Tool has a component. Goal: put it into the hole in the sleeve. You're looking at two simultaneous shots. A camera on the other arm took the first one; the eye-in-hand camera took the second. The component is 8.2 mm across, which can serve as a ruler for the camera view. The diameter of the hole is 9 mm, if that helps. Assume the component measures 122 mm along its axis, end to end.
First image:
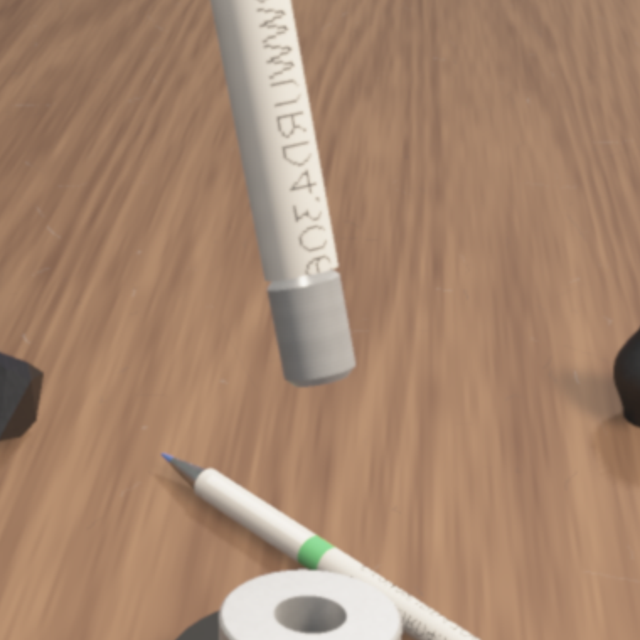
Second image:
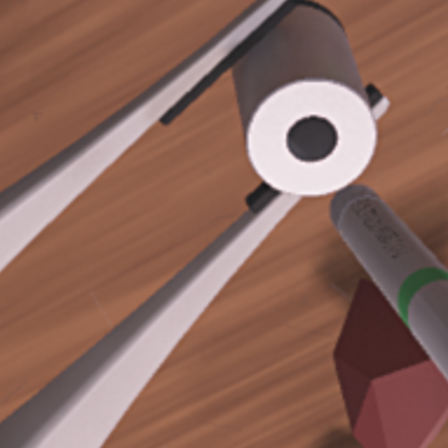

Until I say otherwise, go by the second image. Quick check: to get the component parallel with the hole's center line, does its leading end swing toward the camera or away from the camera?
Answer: Toward

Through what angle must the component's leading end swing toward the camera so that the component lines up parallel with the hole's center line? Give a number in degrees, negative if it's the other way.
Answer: 17

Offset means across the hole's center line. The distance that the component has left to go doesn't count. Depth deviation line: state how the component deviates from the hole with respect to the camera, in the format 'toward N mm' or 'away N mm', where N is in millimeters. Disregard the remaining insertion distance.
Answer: toward 1.4 mm

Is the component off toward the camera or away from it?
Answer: toward

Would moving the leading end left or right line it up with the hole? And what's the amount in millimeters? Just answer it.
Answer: Left, 3.5 mm

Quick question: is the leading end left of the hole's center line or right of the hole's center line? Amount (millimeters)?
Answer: Right, 3.5 mm

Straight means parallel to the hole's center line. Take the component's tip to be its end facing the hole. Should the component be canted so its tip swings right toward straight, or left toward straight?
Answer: Right
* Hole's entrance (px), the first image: (310, 614)
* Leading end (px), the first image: (321, 380)
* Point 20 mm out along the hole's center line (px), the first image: (317, 464)
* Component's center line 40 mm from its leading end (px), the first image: (251, 9)
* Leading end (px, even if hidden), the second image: (354, 208)
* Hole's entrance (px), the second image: (312, 139)
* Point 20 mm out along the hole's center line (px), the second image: (327, 195)
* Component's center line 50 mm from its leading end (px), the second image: (417, 285)
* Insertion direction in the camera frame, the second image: [-0.17, -0.44, 0.88]
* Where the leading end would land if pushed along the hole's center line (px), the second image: (330, 126)
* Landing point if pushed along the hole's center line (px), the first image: (310, 597)

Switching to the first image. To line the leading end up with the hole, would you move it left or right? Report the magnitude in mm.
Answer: Right, 0.1 mm

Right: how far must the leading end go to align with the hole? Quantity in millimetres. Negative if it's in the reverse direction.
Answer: 0.1
